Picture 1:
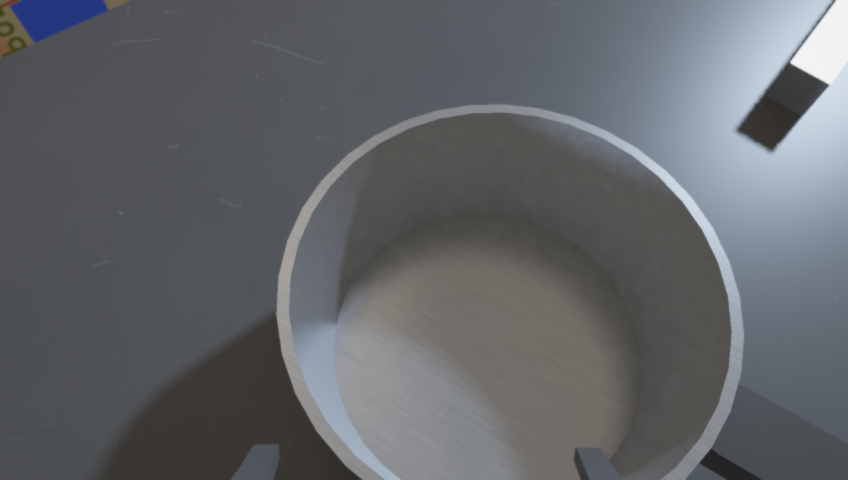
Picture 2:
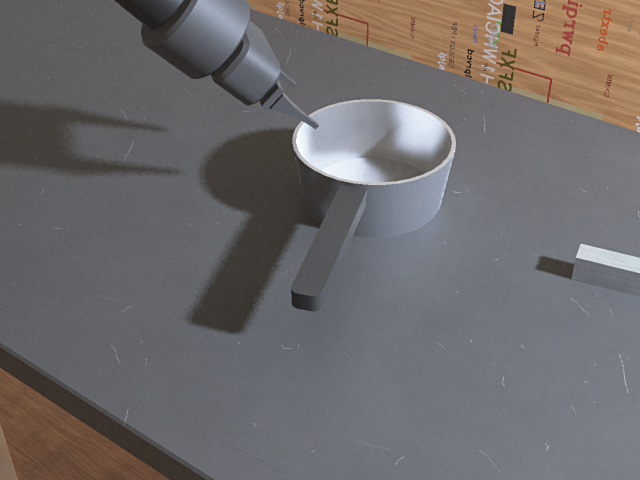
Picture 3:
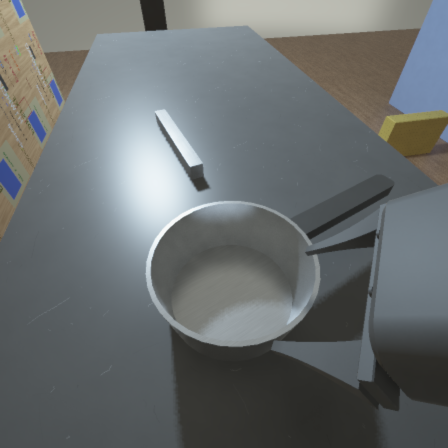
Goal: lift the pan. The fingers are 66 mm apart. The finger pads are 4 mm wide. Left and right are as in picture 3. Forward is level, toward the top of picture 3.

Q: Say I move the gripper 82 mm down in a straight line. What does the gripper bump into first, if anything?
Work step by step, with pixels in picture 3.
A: Path of the gripper's tip: [292, 293] to [275, 341]
Height above the table: 85 mm to 3 mm
After 34 mm, a finger hits the pan at [314, 272].
Answer: The pan
